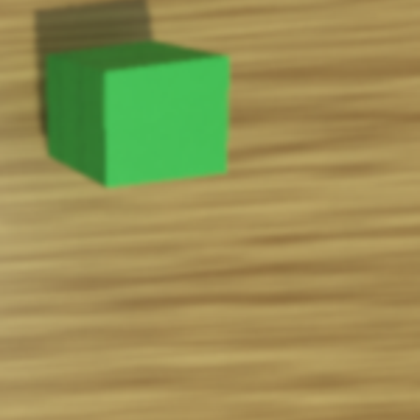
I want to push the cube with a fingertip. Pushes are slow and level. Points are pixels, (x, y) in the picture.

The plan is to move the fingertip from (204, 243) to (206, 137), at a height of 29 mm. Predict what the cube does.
It slides, and turns counterclockwise by about 25° (seen from above).

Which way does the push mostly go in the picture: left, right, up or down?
up
